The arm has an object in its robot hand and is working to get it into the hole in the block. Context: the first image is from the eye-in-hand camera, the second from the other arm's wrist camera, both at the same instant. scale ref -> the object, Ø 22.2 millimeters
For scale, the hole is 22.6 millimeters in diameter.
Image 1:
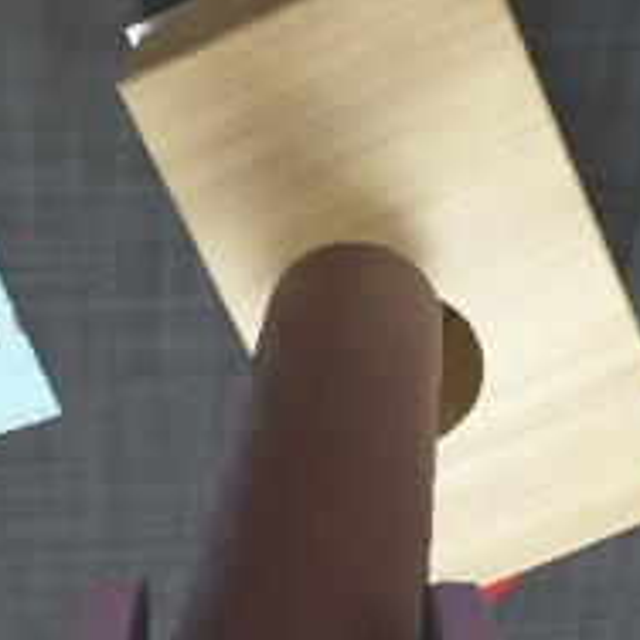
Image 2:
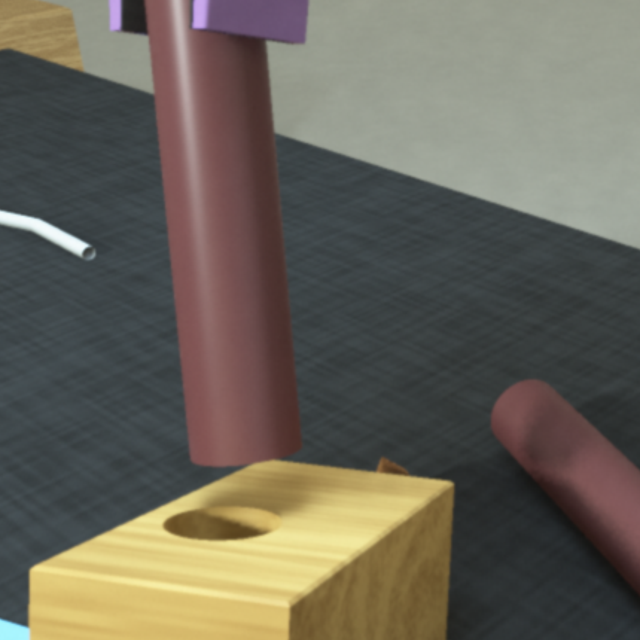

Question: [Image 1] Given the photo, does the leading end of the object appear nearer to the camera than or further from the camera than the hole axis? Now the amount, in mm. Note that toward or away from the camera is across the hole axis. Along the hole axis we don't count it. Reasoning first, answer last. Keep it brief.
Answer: Image 1: tip at (354, 324), hole at (399, 371)
Image 2: tip at (247, 452), hole at (223, 523)
Let g be the gap along the axis, d the offset away from image 1's camera, and s the offset to the right in image 1
s ≈ -5.0 mm
In image 1 it looks -6.6 mm out along the axis: 0.33 g + 0.94 d + 0.03 s = -6.6
In image 2 it looks 14.3 mm out along the axis: 0.96 g - 0.21 d - 0.21 s = 14.3
Solving: g = 11.4 mm, d = -10.9 mm
=> nearer, 10.9 mm
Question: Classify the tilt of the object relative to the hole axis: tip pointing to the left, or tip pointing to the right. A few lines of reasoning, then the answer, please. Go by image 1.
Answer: Tip at (354, 324)
50 mm back along its center line: (322, 514)
If it were straight, that would be at (369, 478)
The difference has a component of 52.0 px to the left
At about 10.02 px/mm, that's 52.0 / 10.02 = 5.2 mm
Its rear end leans asin(5.2 / 50) = 6° that way, so its tip points to the right
=> right
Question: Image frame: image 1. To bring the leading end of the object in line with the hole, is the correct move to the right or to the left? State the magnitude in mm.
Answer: right, 5.0 mm
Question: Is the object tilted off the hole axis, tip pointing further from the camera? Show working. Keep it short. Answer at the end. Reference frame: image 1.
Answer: If it were straight, the object would be seen about 18° from end-on
It's seen about 23° from end-on
Its rear end leans 23 - 18 = 5° further from the camera, so its tip points nearer to the camera
=> no
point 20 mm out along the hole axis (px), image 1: (408, 424)
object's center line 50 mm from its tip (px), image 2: (224, 210)
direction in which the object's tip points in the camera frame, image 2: [0.05, 0.99, 0.12]
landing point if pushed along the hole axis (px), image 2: (245, 506)
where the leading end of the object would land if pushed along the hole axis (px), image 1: (351, 298)
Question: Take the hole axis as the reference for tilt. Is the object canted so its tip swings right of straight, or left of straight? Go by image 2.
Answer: Right
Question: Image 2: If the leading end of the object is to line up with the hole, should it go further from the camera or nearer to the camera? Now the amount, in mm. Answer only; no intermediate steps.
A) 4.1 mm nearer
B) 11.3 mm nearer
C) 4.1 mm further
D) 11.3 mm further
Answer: B
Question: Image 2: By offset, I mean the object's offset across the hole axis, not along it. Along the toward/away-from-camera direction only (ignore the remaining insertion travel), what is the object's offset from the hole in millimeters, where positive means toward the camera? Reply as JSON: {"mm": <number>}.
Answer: {"mm": -11.3}
